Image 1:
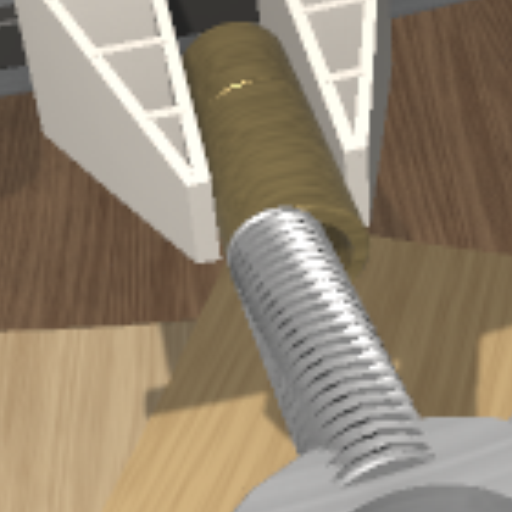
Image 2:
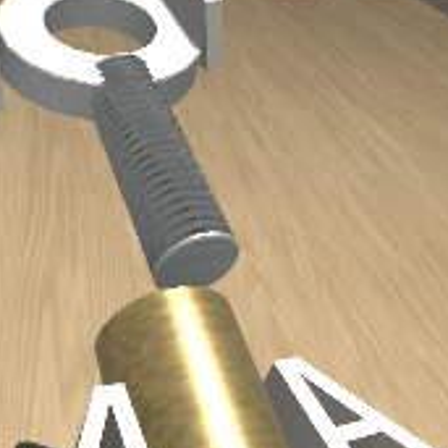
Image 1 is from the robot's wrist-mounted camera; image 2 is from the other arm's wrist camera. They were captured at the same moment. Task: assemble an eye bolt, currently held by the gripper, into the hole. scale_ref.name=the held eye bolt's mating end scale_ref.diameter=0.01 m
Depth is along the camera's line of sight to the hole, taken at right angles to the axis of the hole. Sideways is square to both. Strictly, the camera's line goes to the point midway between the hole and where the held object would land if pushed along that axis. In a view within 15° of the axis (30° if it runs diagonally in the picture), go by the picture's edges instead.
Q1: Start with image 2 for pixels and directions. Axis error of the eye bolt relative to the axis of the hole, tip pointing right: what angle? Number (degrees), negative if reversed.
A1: 0.7
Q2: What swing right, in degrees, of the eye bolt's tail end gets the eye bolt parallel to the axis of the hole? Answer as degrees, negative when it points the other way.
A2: 0.7
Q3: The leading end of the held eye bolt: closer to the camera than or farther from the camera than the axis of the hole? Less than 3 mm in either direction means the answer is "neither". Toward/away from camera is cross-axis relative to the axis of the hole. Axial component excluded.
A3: Closer
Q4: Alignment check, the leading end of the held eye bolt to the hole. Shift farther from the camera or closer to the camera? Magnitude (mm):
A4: 4.3 mm farther
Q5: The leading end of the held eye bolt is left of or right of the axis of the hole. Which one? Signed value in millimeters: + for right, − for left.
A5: 5.6
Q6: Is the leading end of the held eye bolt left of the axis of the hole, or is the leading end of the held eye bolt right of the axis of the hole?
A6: Right
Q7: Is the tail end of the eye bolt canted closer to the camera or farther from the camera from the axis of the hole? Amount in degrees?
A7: 5.2 degrees closer
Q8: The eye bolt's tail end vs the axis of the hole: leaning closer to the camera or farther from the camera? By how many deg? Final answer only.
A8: 5.2 degrees closer
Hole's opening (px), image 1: x=302, y=263
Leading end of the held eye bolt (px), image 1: x=274, y=246
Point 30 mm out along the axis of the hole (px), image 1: x=378, y=485
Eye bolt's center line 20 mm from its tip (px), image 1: x=333, y=378
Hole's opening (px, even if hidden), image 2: x=163, y=331
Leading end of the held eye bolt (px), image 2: x=197, y=266
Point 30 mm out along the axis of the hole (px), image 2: x=108, y=164
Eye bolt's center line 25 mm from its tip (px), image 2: x=134, y=122
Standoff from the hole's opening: 3.3 mm
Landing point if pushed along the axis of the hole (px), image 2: x=206, y=288
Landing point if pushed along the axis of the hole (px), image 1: x=267, y=225
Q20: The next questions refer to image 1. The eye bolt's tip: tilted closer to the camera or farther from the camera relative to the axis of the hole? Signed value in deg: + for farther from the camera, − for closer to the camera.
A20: 3.8
